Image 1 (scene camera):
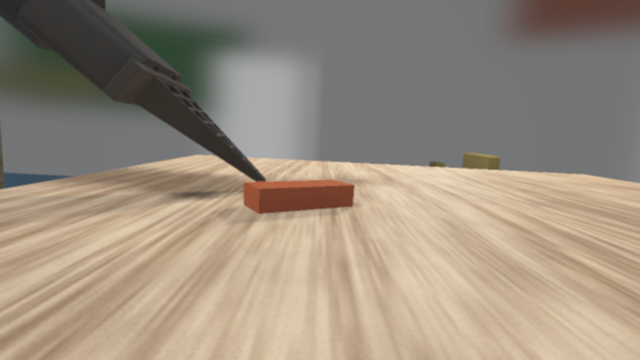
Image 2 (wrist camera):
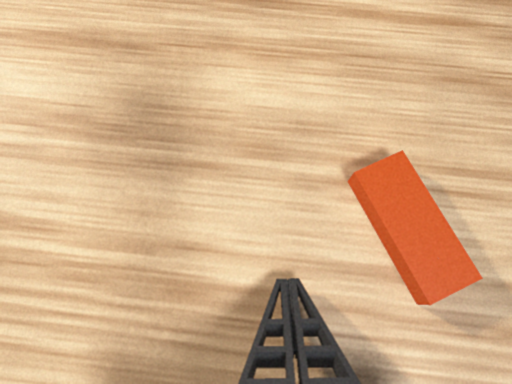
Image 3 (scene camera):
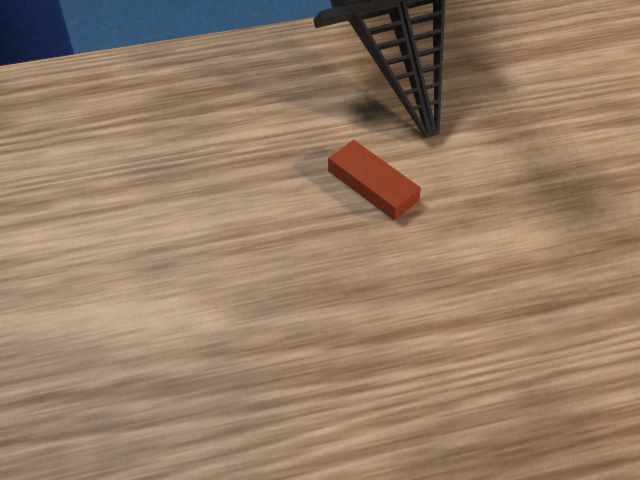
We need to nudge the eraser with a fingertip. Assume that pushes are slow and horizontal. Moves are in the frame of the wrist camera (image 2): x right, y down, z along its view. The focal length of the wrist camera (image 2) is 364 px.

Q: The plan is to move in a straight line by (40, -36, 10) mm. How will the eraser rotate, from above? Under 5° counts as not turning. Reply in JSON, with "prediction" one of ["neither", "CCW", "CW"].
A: {"prediction": "CW"}

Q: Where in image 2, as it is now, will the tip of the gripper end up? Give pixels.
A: (384, 184)
